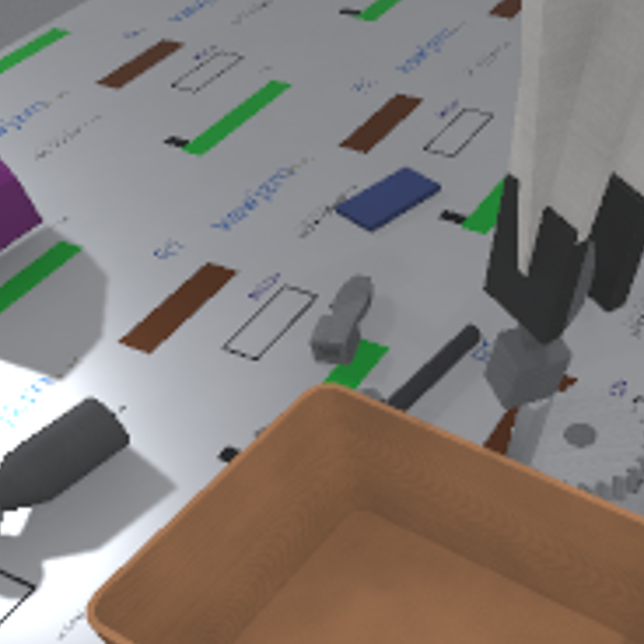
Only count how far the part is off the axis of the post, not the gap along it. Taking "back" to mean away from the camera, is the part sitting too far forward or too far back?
too far forward
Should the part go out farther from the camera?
Yes
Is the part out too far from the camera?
No
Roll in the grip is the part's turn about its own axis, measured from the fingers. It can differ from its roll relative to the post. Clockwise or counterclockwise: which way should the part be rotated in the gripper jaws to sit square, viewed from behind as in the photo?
Counterclockwise
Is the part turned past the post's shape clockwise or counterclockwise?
clockwise
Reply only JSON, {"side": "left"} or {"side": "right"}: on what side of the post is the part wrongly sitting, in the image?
{"side": "left"}
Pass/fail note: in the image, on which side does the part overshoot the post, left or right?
Left
